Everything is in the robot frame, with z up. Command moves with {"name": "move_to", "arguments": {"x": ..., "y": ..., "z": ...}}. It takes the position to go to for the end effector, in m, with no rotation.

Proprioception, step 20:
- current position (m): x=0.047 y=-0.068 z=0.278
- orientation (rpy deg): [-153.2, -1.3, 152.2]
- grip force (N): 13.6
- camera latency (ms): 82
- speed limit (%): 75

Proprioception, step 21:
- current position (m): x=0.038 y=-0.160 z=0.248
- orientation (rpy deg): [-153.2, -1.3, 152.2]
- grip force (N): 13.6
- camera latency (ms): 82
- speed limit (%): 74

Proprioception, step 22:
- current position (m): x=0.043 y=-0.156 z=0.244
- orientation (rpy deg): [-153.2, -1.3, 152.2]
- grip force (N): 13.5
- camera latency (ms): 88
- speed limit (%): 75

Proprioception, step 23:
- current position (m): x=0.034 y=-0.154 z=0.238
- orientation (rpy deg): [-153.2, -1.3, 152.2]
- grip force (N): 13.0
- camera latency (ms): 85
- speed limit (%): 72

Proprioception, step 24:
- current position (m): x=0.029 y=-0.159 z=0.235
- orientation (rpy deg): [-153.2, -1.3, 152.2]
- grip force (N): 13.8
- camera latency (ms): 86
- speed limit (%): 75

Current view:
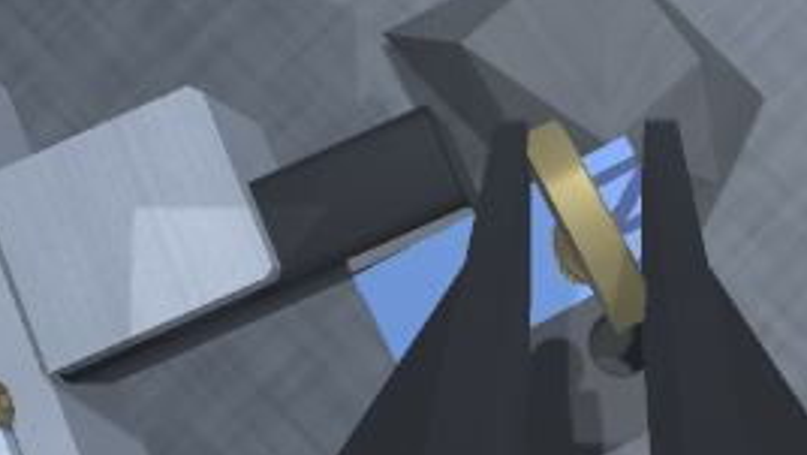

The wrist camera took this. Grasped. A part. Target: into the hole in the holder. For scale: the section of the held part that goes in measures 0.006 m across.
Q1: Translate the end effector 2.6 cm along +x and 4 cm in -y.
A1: {"name": "move_to", "arguments": {"x": 0.055, "y": -0.199, "z": 0.235}}
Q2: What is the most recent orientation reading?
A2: [-153.2, -1.3, 152.2]
